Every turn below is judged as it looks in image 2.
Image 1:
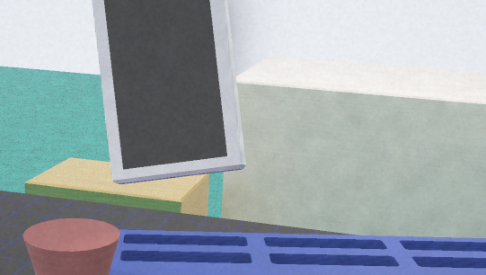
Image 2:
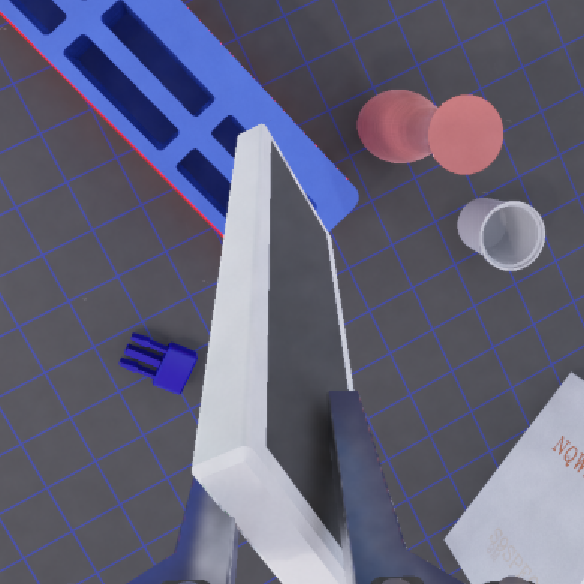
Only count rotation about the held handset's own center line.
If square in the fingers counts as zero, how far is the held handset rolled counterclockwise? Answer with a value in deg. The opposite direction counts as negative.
28
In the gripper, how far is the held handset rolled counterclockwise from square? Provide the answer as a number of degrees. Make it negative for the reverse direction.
28
